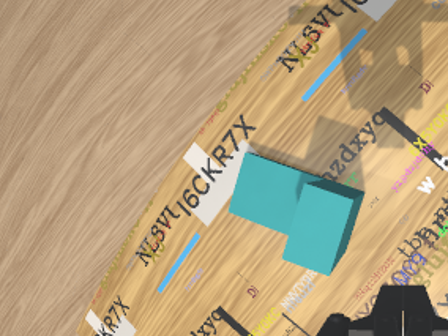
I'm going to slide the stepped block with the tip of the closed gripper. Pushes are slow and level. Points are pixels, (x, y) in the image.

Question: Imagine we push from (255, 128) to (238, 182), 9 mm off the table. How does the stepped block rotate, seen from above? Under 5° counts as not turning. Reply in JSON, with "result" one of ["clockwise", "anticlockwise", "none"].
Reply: {"result": "anticlockwise"}
